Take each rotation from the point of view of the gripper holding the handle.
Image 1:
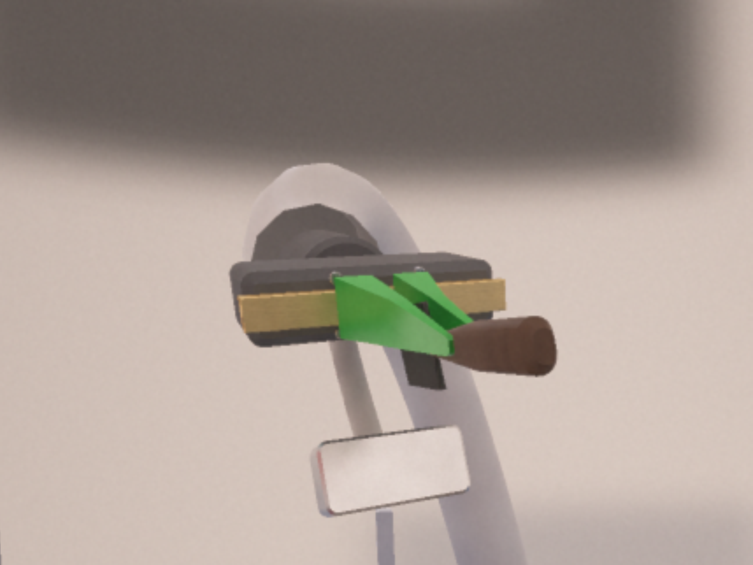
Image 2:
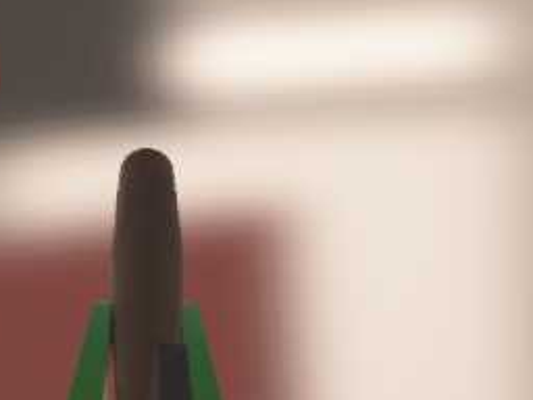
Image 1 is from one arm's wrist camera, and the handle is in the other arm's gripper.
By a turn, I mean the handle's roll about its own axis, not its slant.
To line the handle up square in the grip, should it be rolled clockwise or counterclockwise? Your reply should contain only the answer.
Counterclockwise
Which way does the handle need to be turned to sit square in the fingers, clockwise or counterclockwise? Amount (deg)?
6° counterclockwise
